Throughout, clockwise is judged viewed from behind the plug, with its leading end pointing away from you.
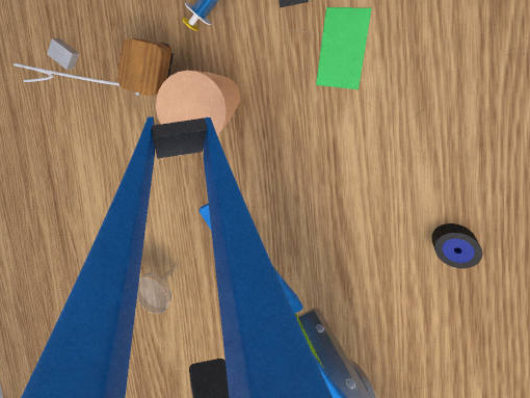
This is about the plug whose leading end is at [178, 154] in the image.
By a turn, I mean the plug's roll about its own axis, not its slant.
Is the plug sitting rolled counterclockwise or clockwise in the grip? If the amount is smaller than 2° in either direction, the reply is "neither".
Counterclockwise
